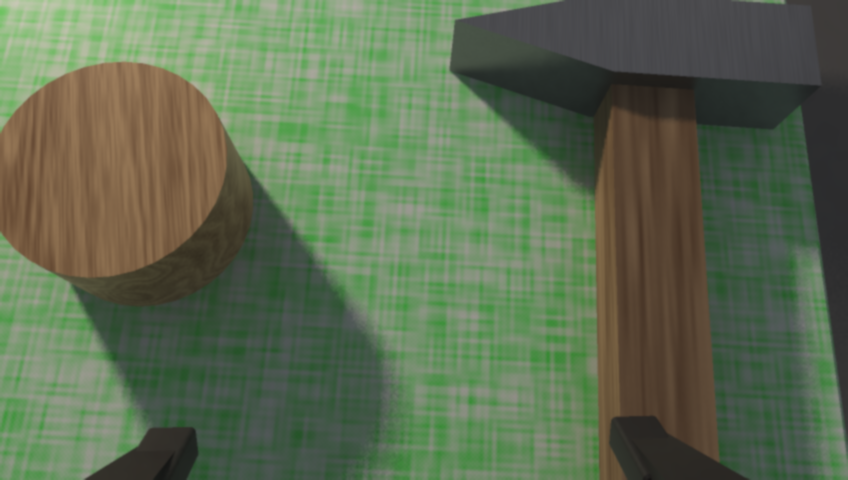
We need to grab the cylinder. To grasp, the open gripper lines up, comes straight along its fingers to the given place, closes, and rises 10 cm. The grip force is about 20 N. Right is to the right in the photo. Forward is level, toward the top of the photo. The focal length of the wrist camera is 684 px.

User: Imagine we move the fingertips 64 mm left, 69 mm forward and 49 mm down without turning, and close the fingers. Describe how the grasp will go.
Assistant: A finger hits the cylinder on the way in.

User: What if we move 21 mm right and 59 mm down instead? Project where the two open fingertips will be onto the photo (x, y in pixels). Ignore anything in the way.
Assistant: [332, 447] and [624, 440]
